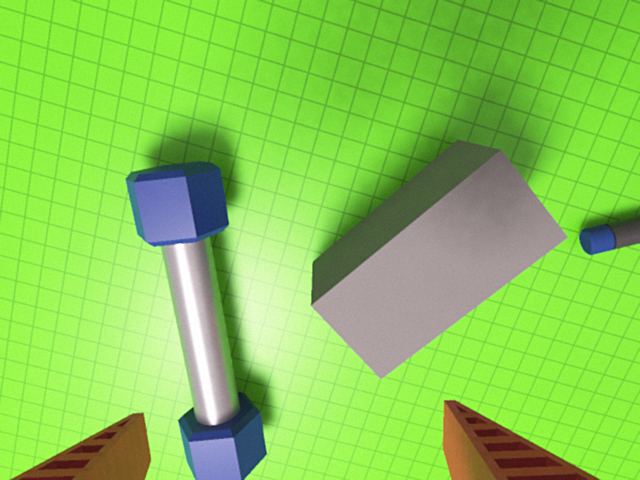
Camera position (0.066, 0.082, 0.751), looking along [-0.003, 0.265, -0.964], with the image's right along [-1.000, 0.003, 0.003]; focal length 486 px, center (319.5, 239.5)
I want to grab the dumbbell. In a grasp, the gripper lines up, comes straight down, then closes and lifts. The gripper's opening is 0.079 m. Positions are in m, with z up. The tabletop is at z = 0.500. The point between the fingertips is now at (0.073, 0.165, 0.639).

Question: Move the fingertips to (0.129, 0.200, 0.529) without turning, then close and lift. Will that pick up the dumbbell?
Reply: No
